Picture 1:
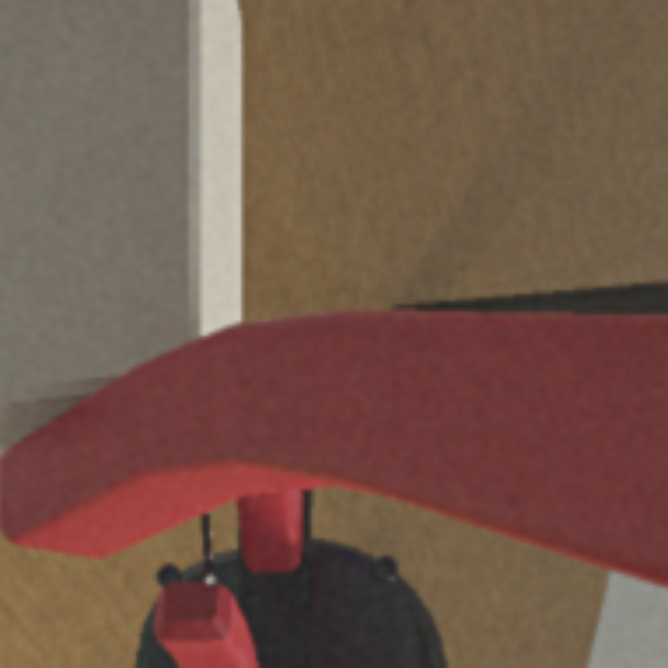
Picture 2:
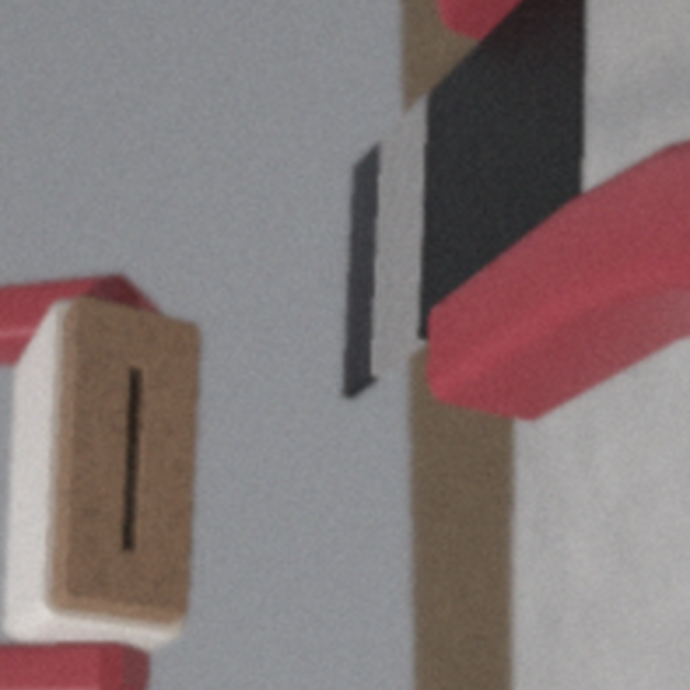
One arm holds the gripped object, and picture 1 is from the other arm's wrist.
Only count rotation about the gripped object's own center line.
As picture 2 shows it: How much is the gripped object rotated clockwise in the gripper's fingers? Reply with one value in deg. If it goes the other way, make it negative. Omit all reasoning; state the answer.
6
